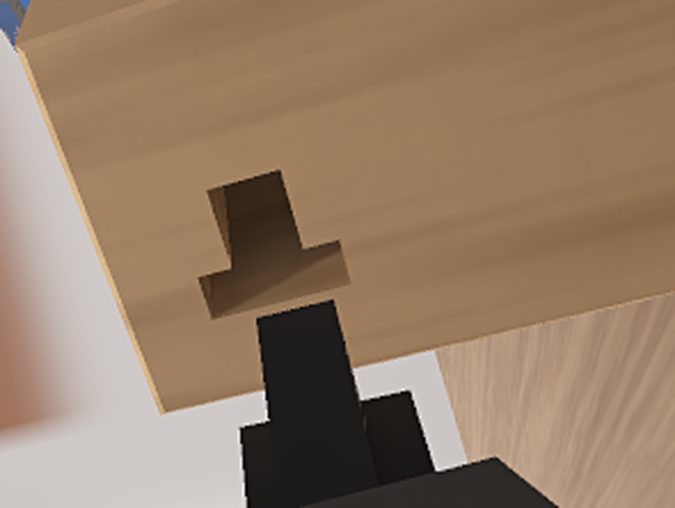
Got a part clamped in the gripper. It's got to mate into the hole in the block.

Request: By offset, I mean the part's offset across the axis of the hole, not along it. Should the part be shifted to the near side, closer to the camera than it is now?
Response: No

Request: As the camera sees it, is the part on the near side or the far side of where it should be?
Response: the near side

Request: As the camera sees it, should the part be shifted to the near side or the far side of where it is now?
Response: the far side

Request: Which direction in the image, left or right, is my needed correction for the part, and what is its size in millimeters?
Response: Left, 2.0 mm
